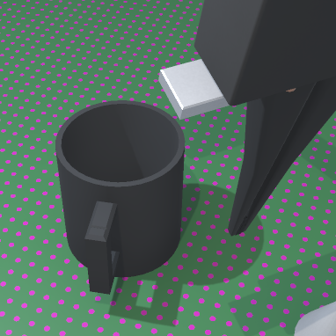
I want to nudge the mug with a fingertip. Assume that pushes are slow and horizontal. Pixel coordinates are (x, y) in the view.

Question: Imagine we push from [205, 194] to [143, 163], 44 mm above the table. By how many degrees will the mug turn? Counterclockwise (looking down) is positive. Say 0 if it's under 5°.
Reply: 32
